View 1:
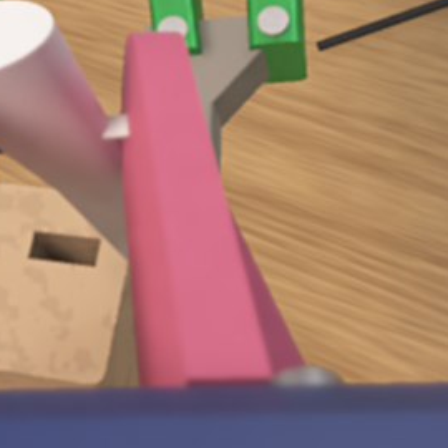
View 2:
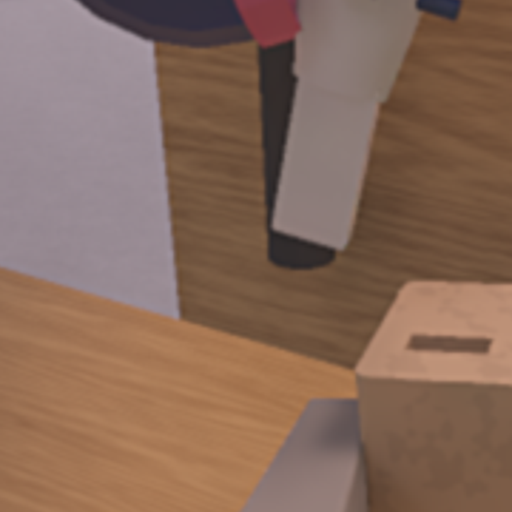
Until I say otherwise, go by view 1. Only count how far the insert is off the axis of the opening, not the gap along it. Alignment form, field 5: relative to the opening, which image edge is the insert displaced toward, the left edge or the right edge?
Right edge

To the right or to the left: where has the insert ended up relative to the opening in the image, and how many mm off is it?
To the right, 11.9 mm

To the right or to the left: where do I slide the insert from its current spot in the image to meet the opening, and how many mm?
To the left, 11.9 mm

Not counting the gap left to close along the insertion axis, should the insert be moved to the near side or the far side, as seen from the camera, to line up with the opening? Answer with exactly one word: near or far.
far

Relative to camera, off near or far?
Near

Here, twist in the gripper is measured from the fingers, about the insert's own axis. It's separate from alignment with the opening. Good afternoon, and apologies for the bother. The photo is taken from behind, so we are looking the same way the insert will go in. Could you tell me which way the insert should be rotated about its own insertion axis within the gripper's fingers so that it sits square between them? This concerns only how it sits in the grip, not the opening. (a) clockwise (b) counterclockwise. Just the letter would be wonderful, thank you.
b

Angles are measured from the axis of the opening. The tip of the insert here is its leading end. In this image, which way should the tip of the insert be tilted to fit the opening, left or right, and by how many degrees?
Left, 14 degrees

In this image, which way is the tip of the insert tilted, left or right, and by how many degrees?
Right, 14 degrees

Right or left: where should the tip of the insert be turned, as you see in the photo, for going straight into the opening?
left

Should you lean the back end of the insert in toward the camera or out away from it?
toward

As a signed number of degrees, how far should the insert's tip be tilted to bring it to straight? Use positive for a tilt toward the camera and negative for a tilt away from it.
-10°

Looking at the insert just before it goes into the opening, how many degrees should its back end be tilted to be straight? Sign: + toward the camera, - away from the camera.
+10°
